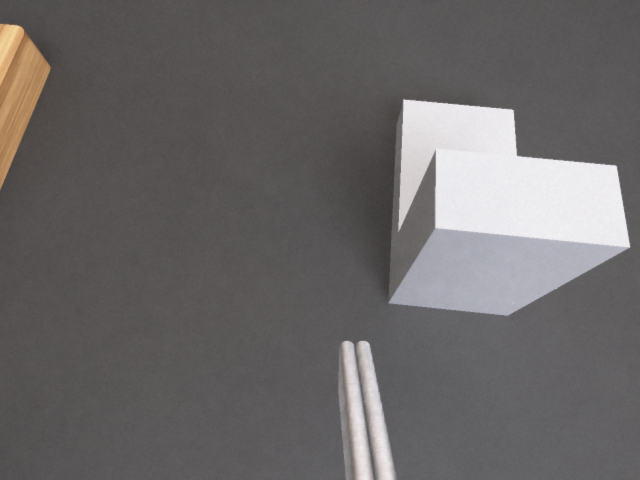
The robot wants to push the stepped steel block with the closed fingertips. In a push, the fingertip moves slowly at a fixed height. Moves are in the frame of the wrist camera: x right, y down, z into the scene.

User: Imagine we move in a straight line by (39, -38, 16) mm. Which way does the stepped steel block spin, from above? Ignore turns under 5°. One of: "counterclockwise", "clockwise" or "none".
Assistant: none
